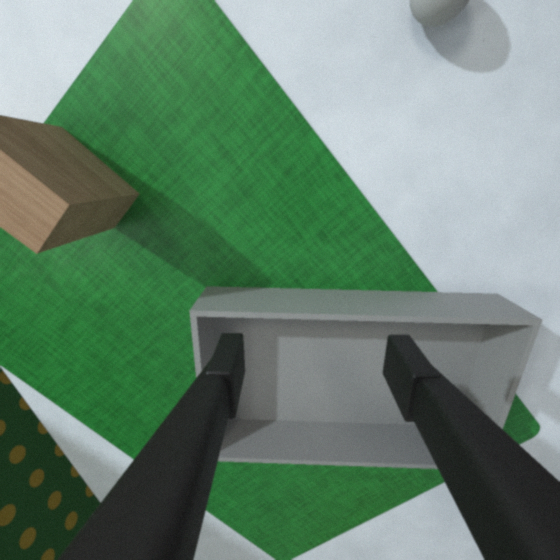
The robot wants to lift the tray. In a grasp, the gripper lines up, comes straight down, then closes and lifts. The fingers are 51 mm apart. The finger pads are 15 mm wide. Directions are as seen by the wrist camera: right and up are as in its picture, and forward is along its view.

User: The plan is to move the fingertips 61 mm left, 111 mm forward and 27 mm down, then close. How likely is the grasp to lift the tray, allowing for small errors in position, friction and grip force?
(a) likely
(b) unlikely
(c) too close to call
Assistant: a

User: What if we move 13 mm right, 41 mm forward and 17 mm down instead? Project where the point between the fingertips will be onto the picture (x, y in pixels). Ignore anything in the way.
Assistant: (330, 367)

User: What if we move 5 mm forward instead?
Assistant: (312, 350)
